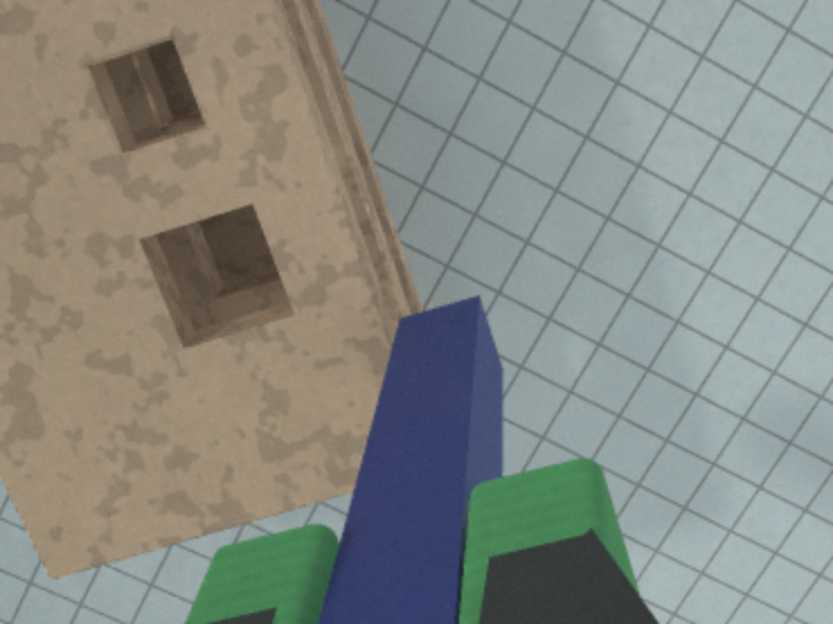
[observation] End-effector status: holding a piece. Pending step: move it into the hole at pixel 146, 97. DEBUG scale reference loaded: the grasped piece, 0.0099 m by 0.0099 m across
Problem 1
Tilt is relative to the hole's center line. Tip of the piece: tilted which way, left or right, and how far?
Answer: 3° to the right
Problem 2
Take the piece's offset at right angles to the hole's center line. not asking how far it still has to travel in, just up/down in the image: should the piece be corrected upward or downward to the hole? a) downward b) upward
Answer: b
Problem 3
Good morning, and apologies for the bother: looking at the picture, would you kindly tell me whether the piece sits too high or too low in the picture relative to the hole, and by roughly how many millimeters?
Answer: Too low, by 28.7 mm
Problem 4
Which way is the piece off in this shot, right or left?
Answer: It's off to the right.
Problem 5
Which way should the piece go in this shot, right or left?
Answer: It should go left.
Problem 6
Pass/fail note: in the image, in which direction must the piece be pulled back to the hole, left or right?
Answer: Left
